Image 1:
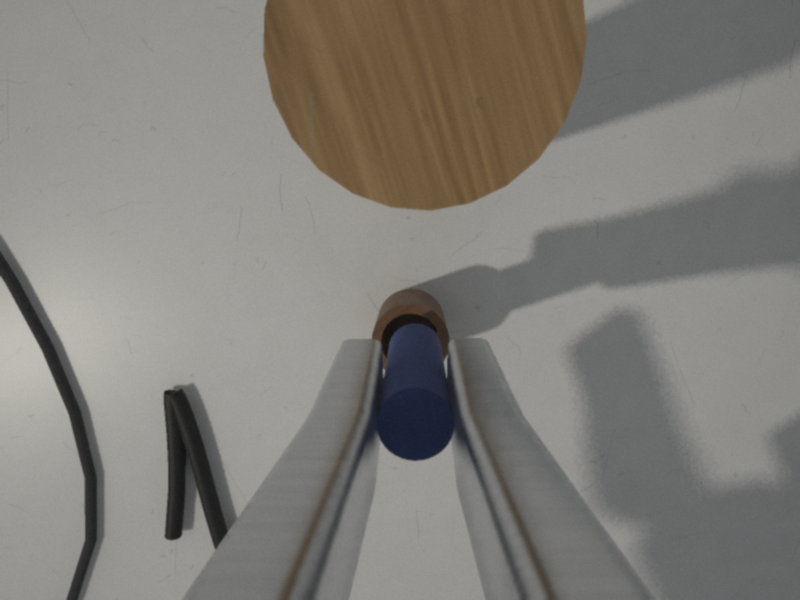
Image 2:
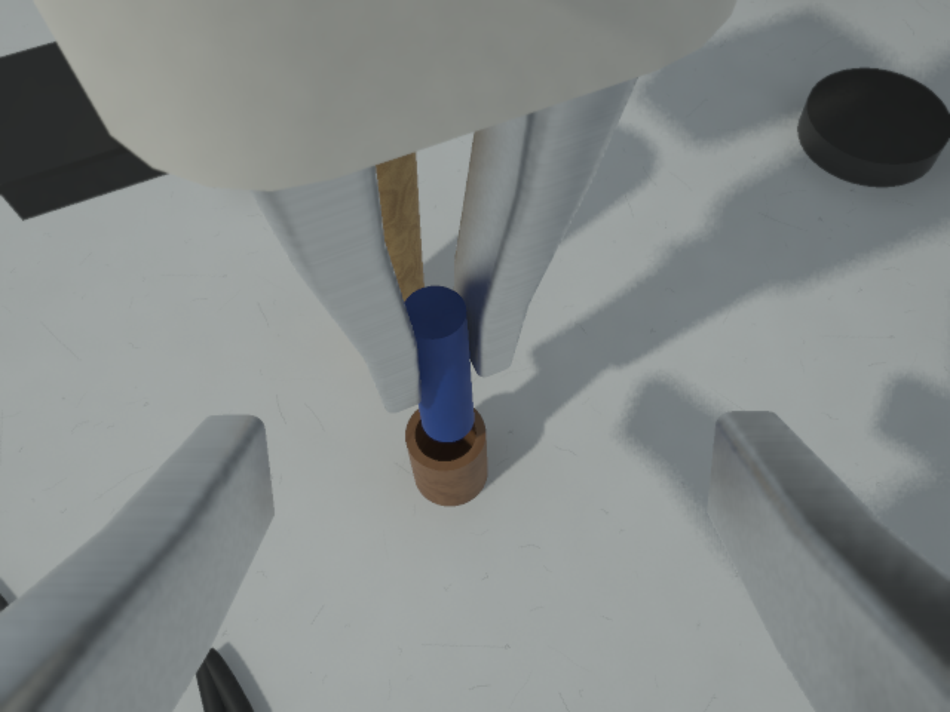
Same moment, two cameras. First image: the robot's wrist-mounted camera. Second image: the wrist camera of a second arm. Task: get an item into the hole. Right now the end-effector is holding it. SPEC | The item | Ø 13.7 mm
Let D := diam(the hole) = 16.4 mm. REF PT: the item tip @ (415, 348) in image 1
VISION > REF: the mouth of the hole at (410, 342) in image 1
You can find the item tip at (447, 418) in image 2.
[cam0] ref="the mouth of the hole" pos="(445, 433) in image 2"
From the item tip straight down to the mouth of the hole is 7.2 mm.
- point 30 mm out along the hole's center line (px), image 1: (409, 378)
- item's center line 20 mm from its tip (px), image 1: (415, 373)
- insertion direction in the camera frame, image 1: [0.02, -0.20, 0.98]
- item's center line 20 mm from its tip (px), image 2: (442, 379)
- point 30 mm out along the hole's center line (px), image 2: (437, 376)
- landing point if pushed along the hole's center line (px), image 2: (449, 430)
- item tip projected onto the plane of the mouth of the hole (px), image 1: (415, 341)

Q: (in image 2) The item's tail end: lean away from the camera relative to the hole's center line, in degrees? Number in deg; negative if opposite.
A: 0

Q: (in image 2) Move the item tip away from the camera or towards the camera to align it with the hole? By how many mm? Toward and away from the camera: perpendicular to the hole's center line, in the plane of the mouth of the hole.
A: 0.6 mm towards

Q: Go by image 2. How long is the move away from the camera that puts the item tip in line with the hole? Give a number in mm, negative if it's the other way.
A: -0.6

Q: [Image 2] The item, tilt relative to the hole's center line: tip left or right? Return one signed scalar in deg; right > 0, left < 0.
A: 0

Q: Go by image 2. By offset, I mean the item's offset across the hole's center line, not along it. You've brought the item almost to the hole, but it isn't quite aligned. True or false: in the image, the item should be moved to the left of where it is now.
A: True

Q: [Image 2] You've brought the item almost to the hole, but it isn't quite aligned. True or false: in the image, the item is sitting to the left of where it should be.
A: False

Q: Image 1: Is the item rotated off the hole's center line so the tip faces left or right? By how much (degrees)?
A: 0°
